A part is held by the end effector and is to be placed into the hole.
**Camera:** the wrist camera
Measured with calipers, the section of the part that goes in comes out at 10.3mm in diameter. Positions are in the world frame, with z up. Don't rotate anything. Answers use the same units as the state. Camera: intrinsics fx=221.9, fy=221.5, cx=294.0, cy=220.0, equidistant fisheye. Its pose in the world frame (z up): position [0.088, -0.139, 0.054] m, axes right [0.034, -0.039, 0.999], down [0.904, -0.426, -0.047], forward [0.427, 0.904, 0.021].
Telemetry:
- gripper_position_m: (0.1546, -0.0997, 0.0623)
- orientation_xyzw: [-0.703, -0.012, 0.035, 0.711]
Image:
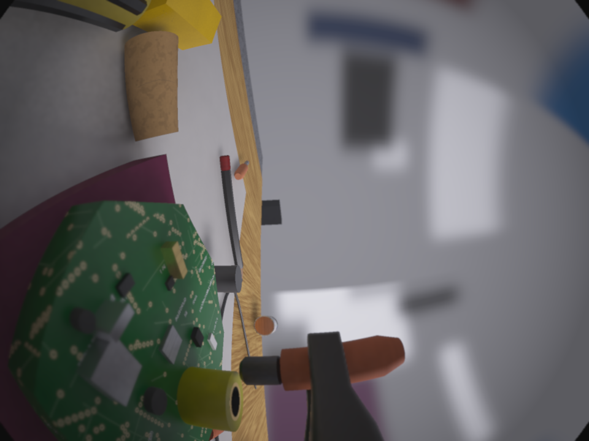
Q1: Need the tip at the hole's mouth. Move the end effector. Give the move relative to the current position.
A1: (0.0023, -0.0110, -0.0017)

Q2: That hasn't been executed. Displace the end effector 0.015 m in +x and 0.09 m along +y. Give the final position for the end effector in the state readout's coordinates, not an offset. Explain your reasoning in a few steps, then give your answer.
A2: Now at (0.1546, -0.0997, 0.0623)
Move by (0.0150, 0.0900, 0.0000)
x: 0.1546 + 0.0150 = 0.1696
y: -0.0997 + 0.0900 = -0.0097
z: 0.0623 + 0.0000 = 0.0623
Final answer: (0.1696, -0.0097, 0.0623)
